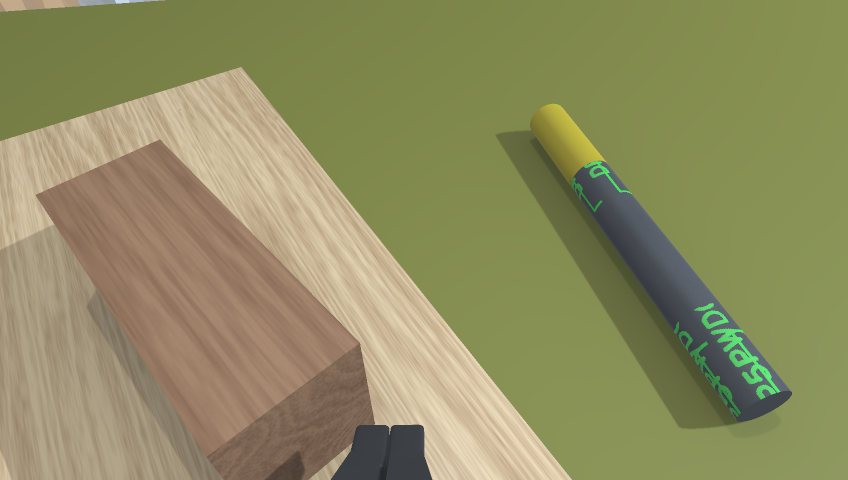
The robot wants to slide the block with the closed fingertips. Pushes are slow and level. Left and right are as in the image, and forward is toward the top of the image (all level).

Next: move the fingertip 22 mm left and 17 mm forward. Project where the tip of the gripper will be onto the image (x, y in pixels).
[306, 390]

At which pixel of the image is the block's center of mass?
[202, 307]

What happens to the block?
It slides along with almost no turn.
